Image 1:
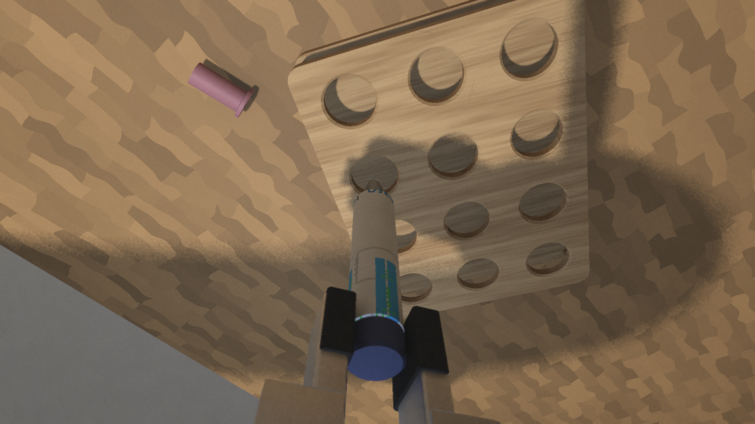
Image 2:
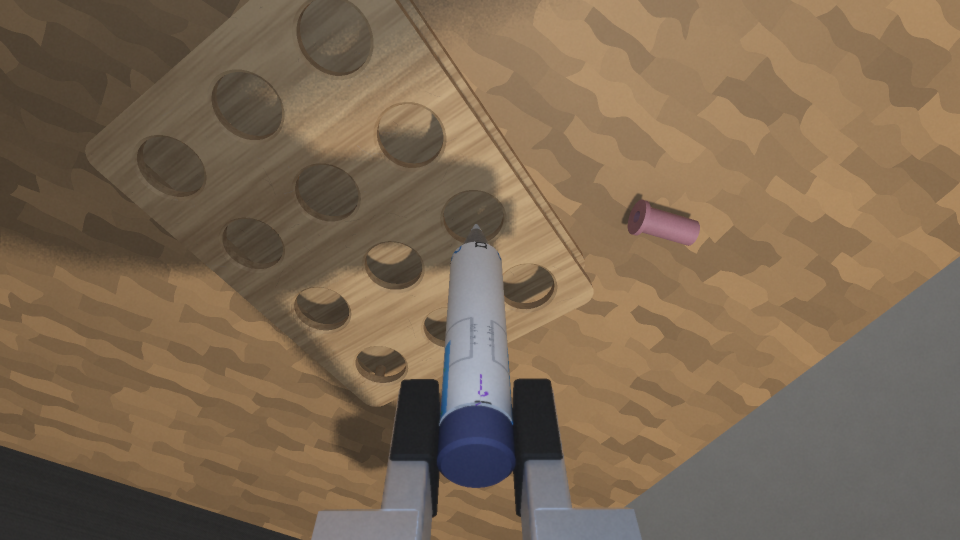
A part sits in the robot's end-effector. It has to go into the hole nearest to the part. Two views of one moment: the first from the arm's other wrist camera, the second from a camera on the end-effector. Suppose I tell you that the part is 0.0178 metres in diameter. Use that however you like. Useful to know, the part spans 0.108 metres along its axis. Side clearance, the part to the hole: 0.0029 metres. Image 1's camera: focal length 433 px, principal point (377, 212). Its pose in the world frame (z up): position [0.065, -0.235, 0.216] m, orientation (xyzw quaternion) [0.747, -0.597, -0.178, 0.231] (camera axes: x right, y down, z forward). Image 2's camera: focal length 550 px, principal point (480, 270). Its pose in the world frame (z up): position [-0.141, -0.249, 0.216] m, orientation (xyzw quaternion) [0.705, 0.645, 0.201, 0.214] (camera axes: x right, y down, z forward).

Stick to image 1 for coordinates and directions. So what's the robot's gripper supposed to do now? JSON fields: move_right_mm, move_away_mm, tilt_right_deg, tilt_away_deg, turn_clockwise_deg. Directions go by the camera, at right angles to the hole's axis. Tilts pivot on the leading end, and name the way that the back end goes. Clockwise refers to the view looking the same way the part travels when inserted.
{"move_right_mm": 0.6, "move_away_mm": 1.4, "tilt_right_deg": 0, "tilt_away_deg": 0, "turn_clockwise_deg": 0}
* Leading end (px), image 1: (373, 177)
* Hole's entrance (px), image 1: (374, 177)
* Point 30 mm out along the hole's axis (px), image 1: (375, 210)
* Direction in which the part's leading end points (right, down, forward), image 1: [-0.01, -0.56, 0.83]
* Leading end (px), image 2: (476, 226)
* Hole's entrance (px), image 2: (473, 220)
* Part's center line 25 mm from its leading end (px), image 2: (476, 261)
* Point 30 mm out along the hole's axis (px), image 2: (473, 262)
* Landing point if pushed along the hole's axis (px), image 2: (476, 222)
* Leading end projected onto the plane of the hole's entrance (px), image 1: (373, 174)
